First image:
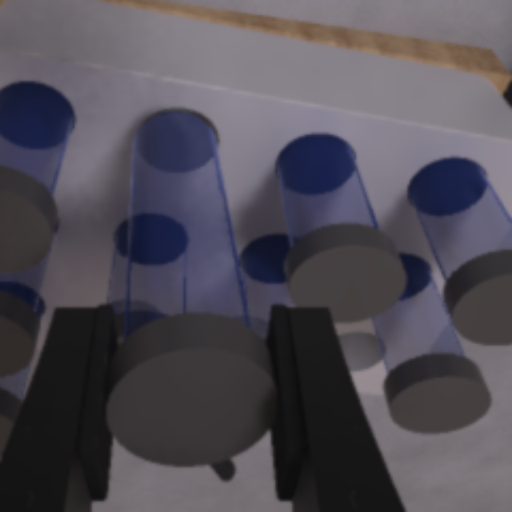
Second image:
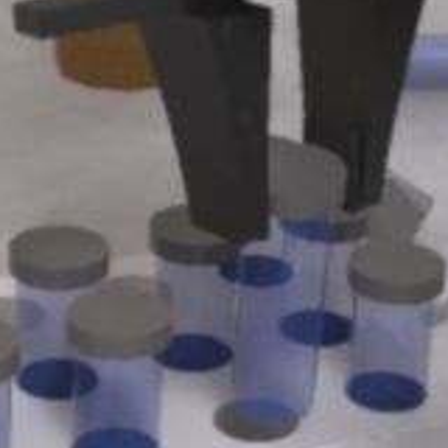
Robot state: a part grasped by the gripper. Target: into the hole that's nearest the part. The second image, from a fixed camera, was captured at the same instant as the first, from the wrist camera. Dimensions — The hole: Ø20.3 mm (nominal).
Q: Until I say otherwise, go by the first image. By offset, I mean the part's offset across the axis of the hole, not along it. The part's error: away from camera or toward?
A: Toward the camera.
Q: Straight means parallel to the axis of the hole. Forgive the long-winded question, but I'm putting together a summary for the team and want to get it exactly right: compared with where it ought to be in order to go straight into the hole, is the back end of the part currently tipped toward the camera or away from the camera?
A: Toward
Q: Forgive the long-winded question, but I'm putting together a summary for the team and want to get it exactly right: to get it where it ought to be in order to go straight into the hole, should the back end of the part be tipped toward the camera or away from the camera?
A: Away
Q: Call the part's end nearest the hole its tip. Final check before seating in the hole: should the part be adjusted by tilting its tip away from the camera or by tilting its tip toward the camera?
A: It should be adjusted by tilting its tip 7° toward the camera.
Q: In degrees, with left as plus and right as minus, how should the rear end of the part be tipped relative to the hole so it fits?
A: +4°
